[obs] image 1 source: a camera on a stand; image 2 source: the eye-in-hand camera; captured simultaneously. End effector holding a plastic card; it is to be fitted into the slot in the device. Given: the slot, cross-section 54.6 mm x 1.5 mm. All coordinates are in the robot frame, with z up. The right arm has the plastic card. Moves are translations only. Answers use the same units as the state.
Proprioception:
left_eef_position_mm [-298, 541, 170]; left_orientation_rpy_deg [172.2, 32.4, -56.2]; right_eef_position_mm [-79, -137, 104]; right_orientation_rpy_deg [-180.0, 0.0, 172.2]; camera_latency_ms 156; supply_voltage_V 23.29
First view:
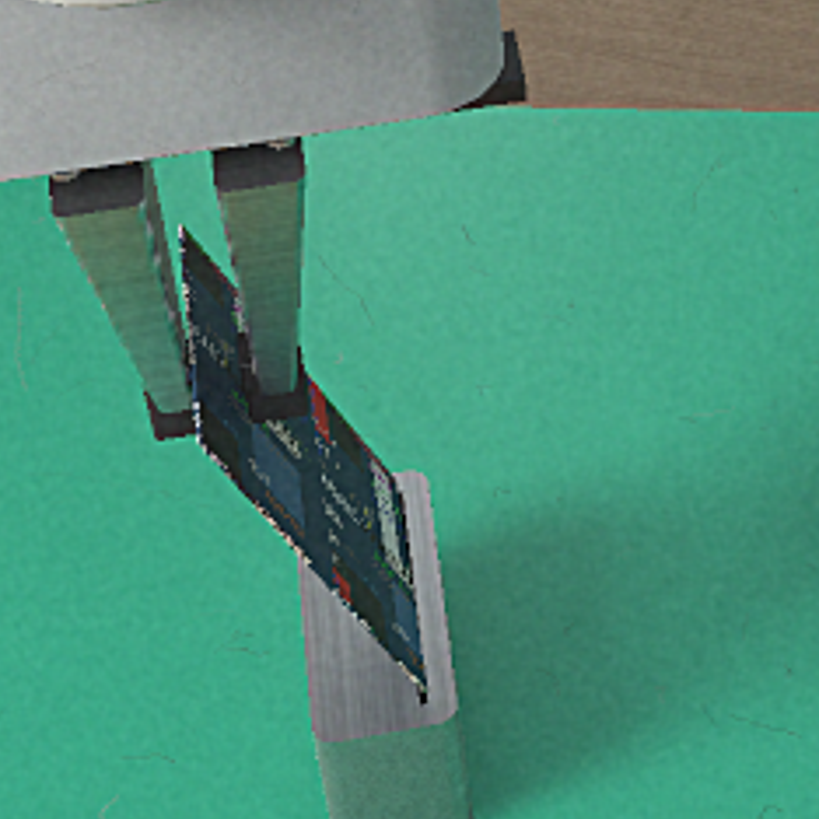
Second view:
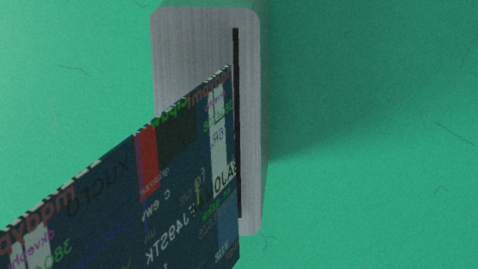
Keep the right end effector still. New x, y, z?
[-79, -137, 104]
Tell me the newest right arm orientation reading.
[-180.0, 0.0, 172.2]
